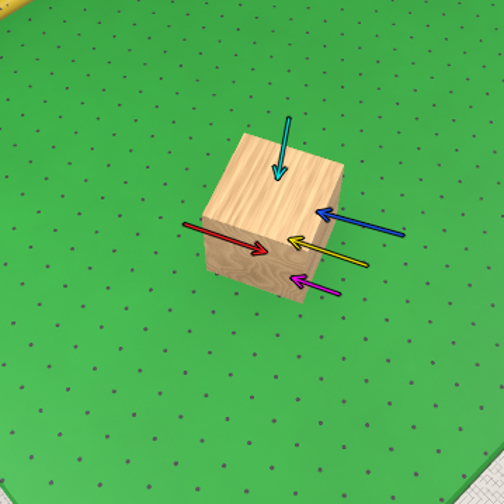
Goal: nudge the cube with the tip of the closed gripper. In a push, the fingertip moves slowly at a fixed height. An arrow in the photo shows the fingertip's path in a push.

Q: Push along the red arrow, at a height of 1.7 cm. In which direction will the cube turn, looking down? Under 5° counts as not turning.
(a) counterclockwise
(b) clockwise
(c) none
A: a
